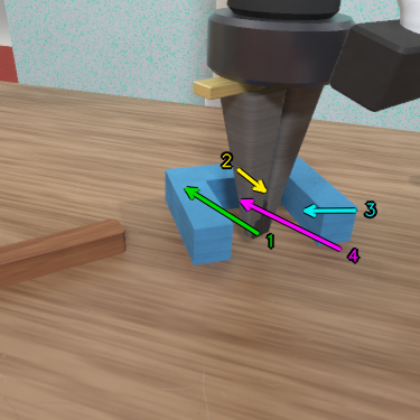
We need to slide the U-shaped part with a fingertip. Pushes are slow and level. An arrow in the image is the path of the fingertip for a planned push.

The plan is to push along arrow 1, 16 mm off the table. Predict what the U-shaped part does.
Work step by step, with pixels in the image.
The push goes from (257, 233) to (187, 189).
In the image, it goes mostly left.
The center of mass is at (249, 198).
The push's line passes below the center of mass.
Pushing left, below the center of mass, turns it clockwise.
Answer: It slides, and turns clockwise by about 30° (seen from above).
